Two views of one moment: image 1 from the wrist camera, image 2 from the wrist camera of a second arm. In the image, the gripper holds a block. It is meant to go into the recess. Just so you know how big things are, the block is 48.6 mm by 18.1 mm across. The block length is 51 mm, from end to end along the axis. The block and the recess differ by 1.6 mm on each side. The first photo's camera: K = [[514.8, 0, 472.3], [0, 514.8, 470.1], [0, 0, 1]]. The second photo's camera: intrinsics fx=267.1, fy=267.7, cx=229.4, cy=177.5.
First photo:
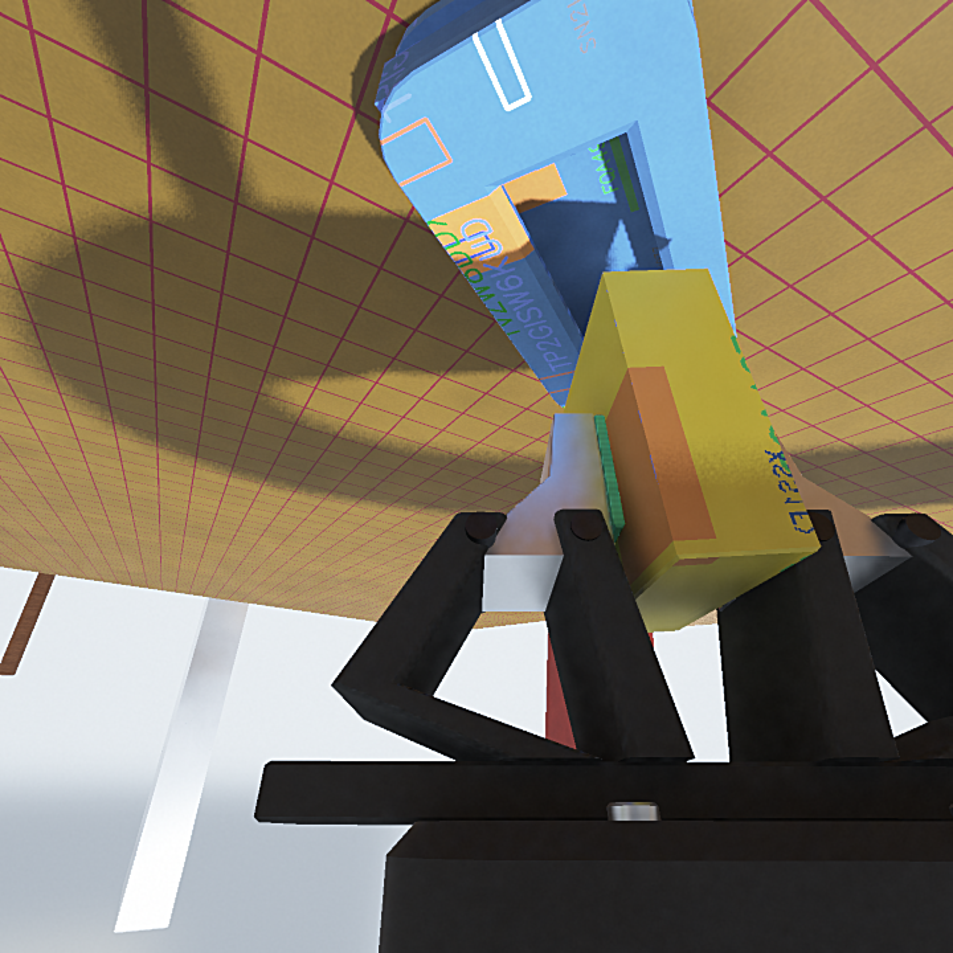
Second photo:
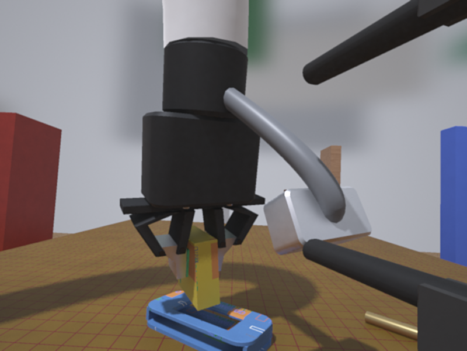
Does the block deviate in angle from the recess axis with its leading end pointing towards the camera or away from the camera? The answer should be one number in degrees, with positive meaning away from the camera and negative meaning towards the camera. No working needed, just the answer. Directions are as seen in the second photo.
8

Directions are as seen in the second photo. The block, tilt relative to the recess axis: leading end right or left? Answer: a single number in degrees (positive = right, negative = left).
6

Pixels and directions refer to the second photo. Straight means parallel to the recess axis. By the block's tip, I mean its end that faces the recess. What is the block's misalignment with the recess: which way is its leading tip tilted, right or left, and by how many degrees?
Right, 6 degrees

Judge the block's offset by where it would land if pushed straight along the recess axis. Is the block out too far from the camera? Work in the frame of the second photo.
Yes

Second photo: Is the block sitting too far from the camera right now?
Yes

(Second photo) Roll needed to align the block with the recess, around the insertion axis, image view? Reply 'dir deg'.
ccw 29

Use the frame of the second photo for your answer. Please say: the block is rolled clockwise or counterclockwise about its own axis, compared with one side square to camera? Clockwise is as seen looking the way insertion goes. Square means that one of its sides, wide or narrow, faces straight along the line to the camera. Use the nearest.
Counterclockwise
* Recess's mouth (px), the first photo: (604, 276)
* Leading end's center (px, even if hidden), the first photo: (618, 363)
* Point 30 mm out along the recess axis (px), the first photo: (607, 406)
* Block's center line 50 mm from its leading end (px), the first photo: (677, 599)
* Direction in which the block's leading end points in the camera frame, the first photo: [-0.06, -0.88, 0.48]
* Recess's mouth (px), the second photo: (208, 313)
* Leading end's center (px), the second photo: (197, 293)
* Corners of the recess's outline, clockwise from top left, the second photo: (175, 308), (192, 300), (243, 317), (228, 328)
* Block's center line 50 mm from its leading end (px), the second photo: (194, 234)
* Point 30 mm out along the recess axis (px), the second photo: (210, 274)
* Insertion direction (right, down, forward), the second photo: [-0.05, 1.00, -0.06]
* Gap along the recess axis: 12.2 mm
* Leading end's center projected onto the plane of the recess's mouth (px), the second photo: (196, 308)
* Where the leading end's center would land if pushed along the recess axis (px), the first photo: (616, 317)
